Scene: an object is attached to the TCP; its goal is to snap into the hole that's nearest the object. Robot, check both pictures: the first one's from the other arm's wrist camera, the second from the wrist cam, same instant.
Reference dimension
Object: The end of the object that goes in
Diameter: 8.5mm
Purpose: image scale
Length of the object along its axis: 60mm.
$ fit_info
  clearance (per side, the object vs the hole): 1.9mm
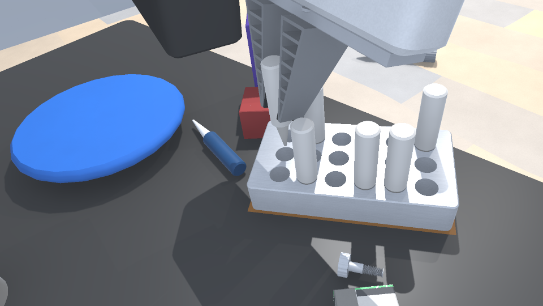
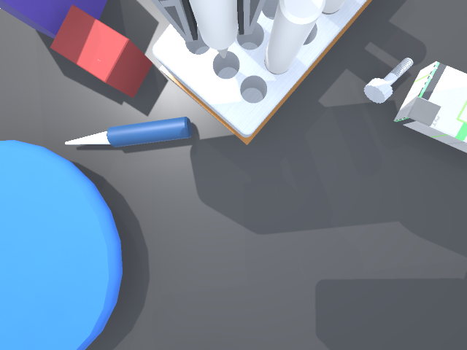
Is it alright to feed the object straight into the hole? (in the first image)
Yes. It's lined up and straight, so guide it straight in.
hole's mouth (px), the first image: (285, 154)
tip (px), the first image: (285, 145)
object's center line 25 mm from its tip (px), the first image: (280, 114)
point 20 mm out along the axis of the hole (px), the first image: (281, 130)
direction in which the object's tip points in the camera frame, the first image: [0.13, 0.69, 0.71]
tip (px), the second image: (223, 56)
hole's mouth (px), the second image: (226, 65)
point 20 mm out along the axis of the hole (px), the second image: (222, 43)
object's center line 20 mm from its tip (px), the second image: (219, 31)
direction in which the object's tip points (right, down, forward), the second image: [0.03, -0.11, 0.99]
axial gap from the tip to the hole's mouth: 6.5 mm
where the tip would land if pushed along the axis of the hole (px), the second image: (224, 62)
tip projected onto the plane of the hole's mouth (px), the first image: (286, 152)
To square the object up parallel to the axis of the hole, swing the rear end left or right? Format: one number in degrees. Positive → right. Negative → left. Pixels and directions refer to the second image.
0
